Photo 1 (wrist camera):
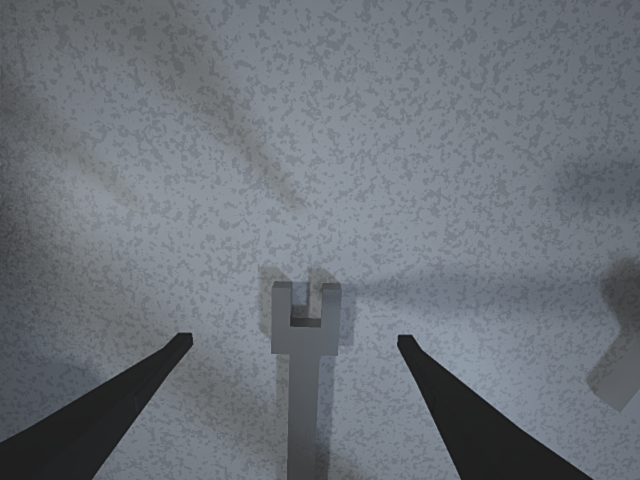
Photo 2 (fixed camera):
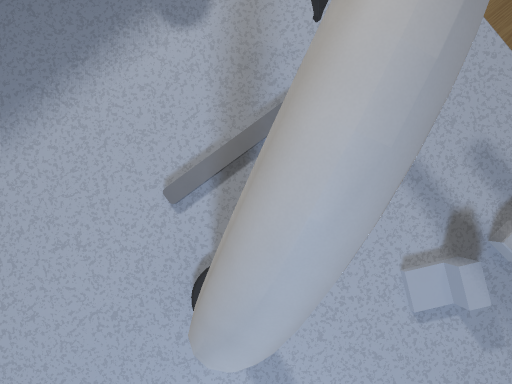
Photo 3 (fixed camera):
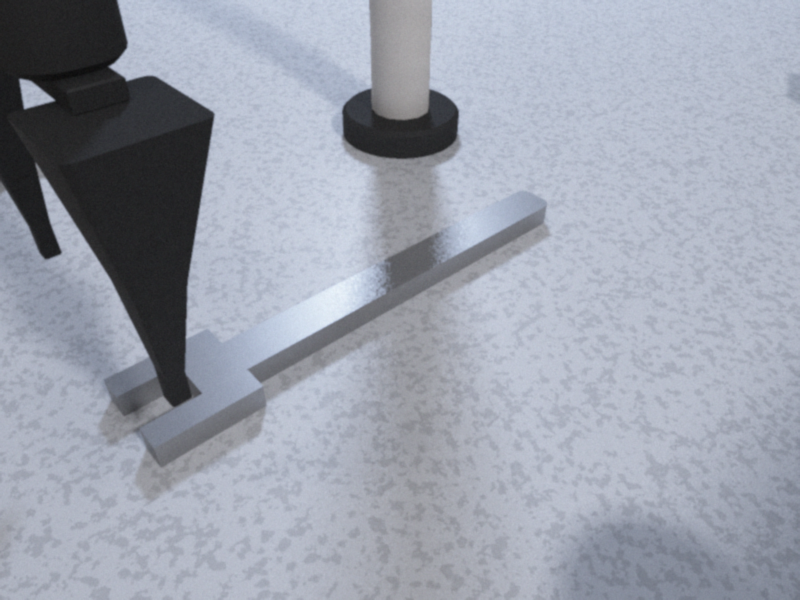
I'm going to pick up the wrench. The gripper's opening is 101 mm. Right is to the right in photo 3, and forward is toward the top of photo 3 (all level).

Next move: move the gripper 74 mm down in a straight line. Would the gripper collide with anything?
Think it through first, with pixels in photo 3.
Path of the gripper's tip: [107, 316] to [151, 439]
Height above the table: 68 mm to -6 mm
After 68 mm, a finger hits the table at [211, 519].
Answer: Yes.
